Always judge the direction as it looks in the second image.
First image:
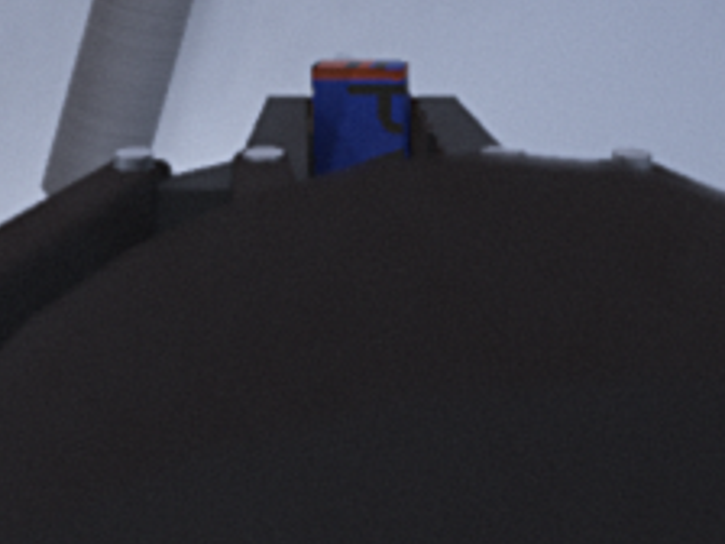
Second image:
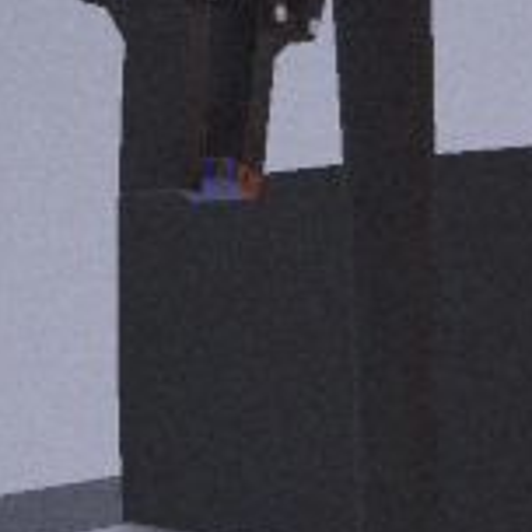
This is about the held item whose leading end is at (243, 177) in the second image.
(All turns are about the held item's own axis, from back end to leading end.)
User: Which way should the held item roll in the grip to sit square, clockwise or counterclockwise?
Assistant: counterclockwise
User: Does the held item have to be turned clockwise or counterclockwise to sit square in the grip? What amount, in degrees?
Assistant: counterclockwise, 14.1 degrees
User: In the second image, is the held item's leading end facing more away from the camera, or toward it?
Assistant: toward
